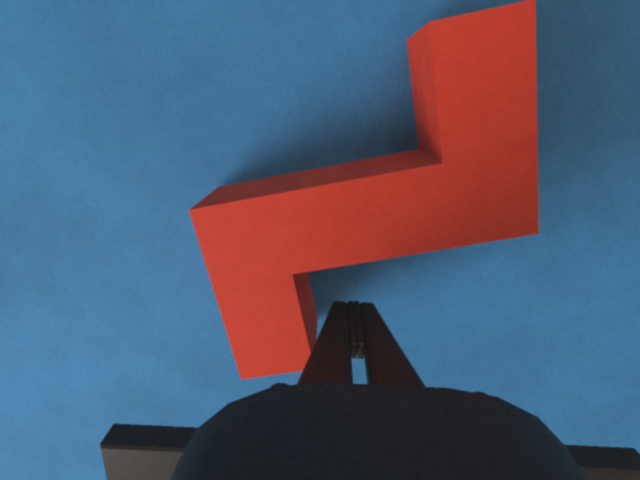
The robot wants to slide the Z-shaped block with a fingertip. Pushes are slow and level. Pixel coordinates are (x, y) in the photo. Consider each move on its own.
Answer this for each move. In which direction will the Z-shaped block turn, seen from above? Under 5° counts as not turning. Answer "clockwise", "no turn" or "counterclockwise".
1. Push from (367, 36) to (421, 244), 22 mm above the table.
clockwise
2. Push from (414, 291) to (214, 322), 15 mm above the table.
clockwise
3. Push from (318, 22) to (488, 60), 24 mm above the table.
clockwise
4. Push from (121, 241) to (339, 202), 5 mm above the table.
no turn
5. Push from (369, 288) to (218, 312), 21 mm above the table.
clockwise
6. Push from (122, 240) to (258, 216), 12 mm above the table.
no turn
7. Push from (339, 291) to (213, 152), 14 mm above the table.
clockwise
